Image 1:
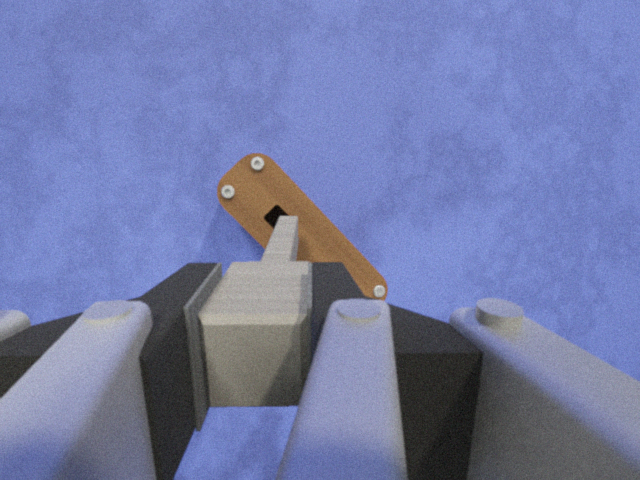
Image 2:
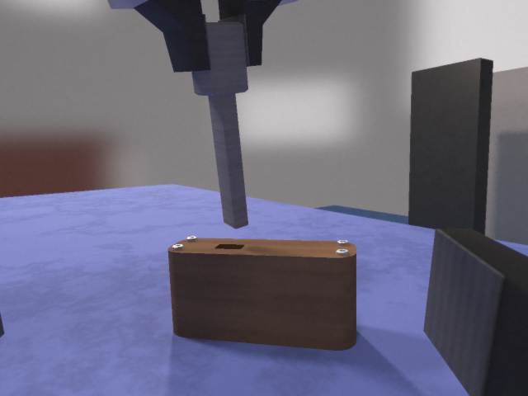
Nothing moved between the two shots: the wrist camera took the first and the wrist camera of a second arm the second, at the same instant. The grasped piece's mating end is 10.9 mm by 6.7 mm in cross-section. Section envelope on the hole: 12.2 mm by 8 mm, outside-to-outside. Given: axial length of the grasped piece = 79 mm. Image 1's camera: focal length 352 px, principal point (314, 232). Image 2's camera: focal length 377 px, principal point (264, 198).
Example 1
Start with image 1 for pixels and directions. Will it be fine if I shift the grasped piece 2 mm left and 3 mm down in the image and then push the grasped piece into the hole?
No. That move goes the wrong way. Swing the grasped piece's tail end 9° right and 9° up in the image, pivoting on its leading end. Twist it 43° counterclockwise, as seen from its tail end. Move the grasped piece 2 mm left and 3 mm up in the image. Then guide it straight in.
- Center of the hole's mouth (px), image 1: (280, 221)
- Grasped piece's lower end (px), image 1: (288, 230)
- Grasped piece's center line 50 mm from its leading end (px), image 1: (274, 285)
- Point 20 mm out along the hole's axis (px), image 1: (285, 225)
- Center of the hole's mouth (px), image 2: (229, 246)
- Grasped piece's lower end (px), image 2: (235, 223)
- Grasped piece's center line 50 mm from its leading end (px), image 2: (222, 106)
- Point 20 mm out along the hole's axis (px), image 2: (228, 201)
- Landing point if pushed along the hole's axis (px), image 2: (236, 247)
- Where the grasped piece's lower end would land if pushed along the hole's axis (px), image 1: (286, 228)
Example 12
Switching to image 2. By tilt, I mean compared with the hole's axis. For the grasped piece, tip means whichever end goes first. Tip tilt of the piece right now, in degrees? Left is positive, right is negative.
-4°
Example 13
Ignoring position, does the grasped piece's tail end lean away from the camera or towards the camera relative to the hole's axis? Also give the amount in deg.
Towards, 12°
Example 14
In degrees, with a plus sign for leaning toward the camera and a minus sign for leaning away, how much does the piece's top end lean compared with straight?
+12°
